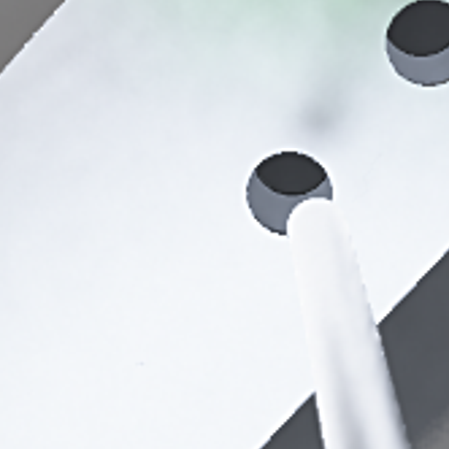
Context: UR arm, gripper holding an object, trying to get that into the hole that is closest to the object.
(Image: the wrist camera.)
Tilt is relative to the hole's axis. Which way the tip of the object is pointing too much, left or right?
It points too much to the left.
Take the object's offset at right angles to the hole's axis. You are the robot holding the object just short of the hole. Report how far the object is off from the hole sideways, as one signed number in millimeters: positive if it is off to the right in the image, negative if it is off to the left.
+2.8 mm
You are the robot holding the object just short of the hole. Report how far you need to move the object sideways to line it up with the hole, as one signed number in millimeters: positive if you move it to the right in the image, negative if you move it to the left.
-2.8 mm
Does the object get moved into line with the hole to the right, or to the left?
left
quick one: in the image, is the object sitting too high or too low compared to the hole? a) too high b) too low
a
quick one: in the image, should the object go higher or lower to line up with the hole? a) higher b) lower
b
